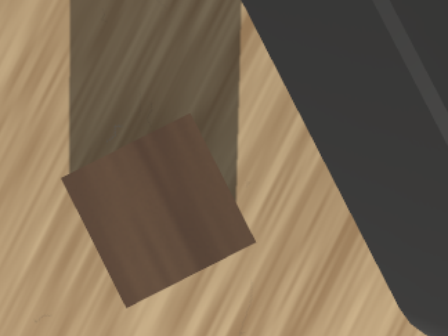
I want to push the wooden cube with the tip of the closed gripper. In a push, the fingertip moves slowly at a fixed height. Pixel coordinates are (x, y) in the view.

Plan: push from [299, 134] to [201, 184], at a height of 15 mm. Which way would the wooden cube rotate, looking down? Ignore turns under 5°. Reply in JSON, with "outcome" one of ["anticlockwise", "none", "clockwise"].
{"outcome": "none"}
